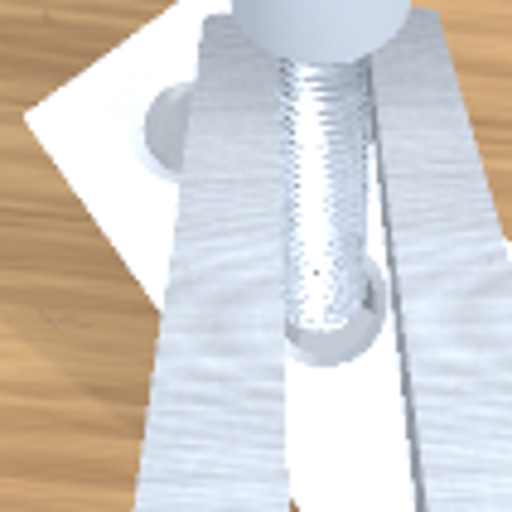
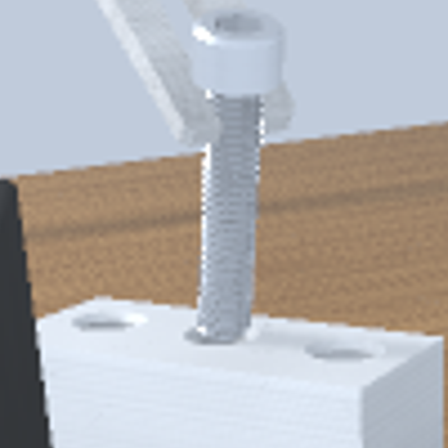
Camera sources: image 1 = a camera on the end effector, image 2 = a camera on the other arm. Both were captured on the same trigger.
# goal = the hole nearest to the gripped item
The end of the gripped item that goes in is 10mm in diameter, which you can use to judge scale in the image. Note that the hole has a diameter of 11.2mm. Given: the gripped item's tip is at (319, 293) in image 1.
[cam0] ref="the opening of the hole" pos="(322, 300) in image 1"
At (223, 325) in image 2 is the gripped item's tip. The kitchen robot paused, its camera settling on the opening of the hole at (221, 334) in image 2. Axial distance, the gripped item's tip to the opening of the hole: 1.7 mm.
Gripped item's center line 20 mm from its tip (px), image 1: (319, 191)
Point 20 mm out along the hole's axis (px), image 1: (308, 267)
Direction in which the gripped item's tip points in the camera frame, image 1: [0.02, 0.68, 0.73]
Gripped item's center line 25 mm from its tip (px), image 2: (229, 208)
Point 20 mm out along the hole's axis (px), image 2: (219, 227)
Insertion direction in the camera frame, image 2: [0.01, 0.99, 0.13]
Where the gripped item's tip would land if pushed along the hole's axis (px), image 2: (224, 334)
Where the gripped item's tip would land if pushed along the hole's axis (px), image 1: (320, 295)

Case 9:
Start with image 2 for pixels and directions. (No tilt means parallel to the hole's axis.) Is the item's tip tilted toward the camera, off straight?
No.

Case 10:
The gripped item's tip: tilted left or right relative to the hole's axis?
Left

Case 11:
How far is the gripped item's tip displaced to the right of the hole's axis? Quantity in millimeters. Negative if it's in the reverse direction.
0
